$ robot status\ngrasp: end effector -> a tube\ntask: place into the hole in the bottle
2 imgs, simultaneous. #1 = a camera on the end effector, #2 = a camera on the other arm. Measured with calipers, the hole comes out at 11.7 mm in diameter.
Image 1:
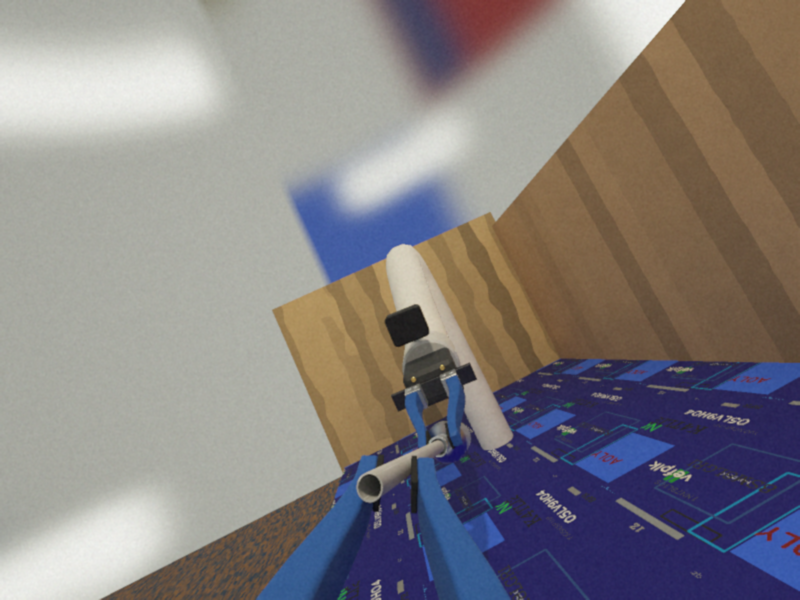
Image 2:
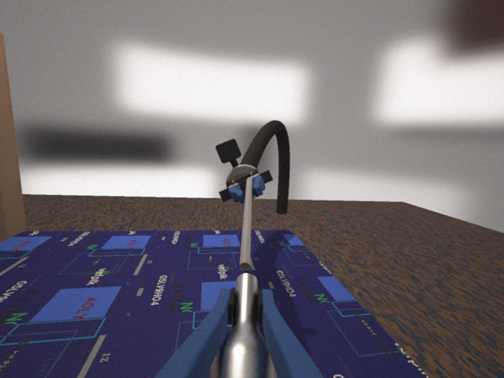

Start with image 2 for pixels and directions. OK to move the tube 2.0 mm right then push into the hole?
Yes. It's already straight, so go ahead.
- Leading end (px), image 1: [438, 446]
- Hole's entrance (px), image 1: [438, 446]
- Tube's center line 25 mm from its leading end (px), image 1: [433, 449]
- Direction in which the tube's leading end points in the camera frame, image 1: [0.22, 0.29, 0.93]
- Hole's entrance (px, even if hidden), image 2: [246, 280]
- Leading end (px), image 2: [244, 266]
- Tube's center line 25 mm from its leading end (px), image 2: [246, 244]
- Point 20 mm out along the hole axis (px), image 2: [247, 260]
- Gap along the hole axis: 13.2 mm
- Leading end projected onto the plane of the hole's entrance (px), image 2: [244, 280]
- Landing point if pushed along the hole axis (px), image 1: [440, 445]
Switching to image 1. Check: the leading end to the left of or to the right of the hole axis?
Right
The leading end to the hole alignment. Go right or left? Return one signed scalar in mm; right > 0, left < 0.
-1.7
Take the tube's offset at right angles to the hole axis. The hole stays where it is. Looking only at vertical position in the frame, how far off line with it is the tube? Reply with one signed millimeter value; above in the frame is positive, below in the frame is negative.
+1.1 mm
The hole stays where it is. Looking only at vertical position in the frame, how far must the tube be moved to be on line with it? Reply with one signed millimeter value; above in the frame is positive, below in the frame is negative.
-1.1 mm
